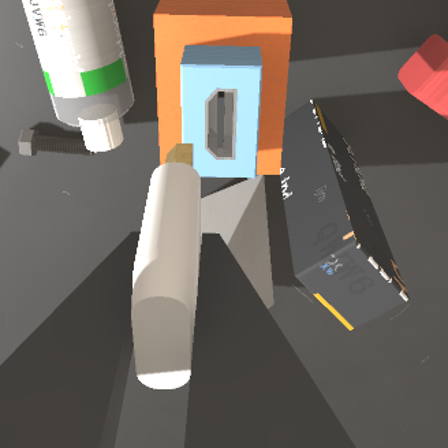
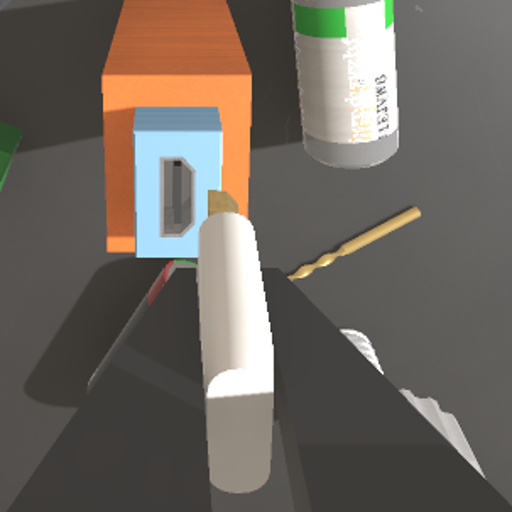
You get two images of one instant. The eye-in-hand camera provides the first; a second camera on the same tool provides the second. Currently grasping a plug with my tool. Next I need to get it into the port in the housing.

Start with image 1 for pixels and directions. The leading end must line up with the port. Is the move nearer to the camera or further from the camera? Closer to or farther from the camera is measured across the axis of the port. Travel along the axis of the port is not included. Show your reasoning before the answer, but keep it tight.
Image 1: leading end at [180, 177], port at [220, 125]
Image 2: leading end at [222, 230], port at [177, 197]
Let g be the gap along the axis, d the offset away from image 1's camera, and s the offset to the right in image 1
s ≈ -6.4 mm
In image 1 it looks 9.4 mm out along the axis: 0.46 g + 0.89 d + 0.06 s = 9.4
In image 2 it looks 5.0 mm out along the axis: 0.5 g - 0.86 d - 0.09 s = 5.0
Solving: g = 14.7 mm, d = 3.4 mm
So: nearer
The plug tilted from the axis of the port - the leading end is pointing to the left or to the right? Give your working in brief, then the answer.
Leading end at [180, 177]
30 mm back along its center line: [166, 309]
If it were straight, that would be at [159, 309]
The difference has a component of 6.4 px to the right
At about 8.05 px/mm, that's 6.4 / 8.05 = 0.8 mm
Its back end leans asin(0.8 / 30) = 2° that way, so its leading end points to the left
So: left
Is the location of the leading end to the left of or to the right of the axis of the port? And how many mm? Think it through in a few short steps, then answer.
Leading end at [180, 177], port at [220, 125]
Gap along the axis ≈ 14.7 mm
Pushed straight in, it lands at [186, 137]
Its miss has a component of 32.2 px to the left
Scale that way ≈ 5.07 px/mm
Offset = 32.2 / 5.07 = 6.4 mm
So: left, 6.4 mm
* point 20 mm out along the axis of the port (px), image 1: [218, 181]
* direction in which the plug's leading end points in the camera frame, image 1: [-0.02, -0.48, 0.88]
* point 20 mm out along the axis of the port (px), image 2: [178, 269]
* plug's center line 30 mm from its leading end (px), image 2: [235, 389]
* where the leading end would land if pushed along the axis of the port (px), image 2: [215, 182]
